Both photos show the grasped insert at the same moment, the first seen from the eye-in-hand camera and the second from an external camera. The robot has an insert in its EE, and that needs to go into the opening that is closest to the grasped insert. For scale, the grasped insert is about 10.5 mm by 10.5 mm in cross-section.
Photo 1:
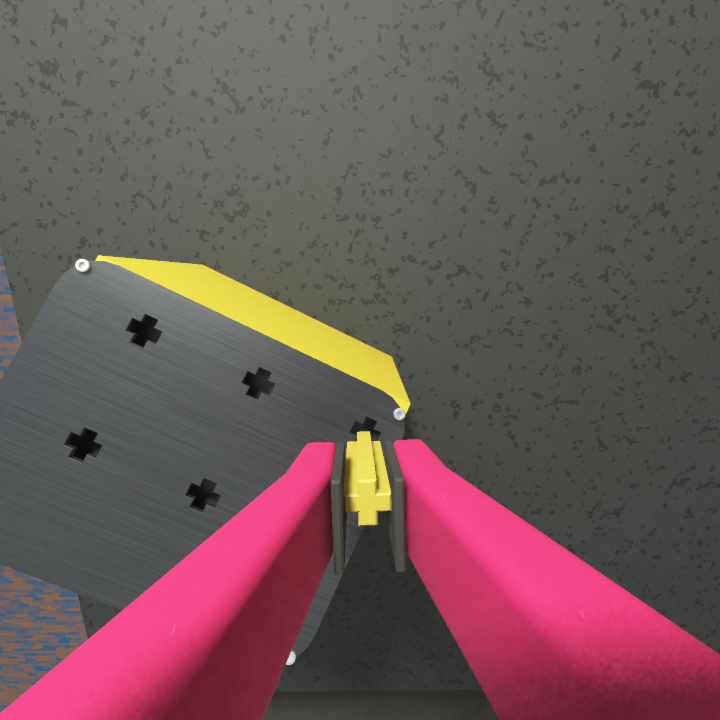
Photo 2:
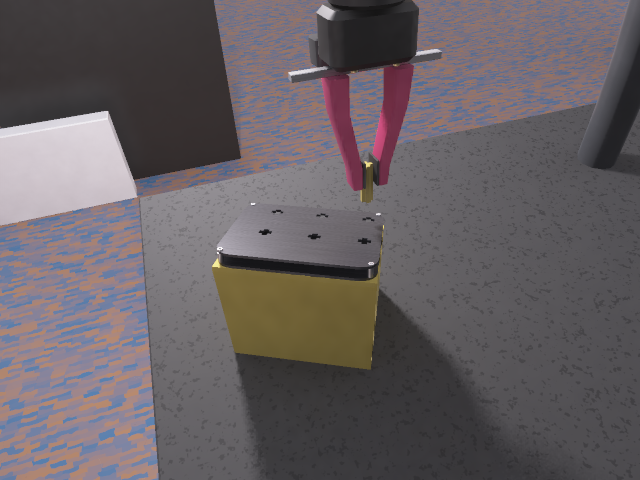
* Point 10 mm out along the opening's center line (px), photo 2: (369, 210)
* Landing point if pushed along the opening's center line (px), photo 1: (356, 436)
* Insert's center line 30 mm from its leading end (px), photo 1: (366, 488)
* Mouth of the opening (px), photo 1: (365, 432)
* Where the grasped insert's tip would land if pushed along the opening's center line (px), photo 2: (365, 220)
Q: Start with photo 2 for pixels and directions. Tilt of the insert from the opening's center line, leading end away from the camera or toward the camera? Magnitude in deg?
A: Away, 9°
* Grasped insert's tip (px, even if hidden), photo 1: (363, 447)
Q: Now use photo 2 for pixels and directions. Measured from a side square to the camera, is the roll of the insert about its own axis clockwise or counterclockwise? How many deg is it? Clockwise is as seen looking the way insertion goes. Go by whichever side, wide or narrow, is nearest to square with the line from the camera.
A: Hard to tell from this view: probably between 6° counterclockwise and 47° counterclockwise. I'd look again from closer, or from another side.
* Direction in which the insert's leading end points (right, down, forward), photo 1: [-0.01, -0.09, 1.00]
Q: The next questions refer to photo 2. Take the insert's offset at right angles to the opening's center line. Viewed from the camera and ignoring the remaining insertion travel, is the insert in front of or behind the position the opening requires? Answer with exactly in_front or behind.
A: in_front
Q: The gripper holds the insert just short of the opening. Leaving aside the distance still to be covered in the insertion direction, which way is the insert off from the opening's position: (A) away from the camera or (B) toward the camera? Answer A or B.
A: B
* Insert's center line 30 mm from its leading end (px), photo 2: (366, 171)
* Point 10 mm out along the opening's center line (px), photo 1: (369, 437)
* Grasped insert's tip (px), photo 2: (366, 200)
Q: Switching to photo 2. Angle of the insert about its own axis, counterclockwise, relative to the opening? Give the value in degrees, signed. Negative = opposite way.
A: 27
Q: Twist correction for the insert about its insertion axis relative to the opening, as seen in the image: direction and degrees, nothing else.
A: clockwise 27°
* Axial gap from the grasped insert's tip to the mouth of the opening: 20.5 mm
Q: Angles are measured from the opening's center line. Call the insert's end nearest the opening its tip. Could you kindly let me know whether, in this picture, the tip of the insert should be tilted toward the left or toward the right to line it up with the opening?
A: The tip should be tilted toward the left.
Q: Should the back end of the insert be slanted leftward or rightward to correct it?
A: It should be slanted rightward.
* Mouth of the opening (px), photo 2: (368, 219)
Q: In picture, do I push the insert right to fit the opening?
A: Yes
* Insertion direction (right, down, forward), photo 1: [-0.13, 0.04, 0.99]
